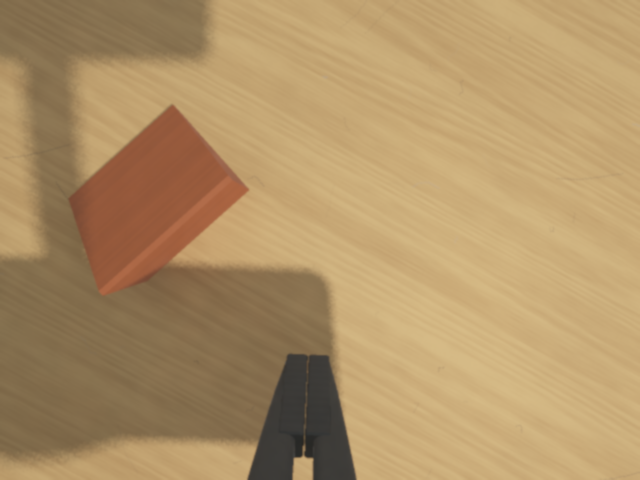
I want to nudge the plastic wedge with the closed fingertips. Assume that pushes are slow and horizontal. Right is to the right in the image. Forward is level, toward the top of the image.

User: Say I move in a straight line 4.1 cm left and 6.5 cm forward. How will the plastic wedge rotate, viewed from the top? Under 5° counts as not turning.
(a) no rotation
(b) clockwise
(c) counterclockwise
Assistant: c

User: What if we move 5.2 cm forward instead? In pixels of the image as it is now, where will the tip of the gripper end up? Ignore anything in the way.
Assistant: [307, 210]

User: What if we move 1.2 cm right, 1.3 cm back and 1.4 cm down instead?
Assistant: [339, 387]
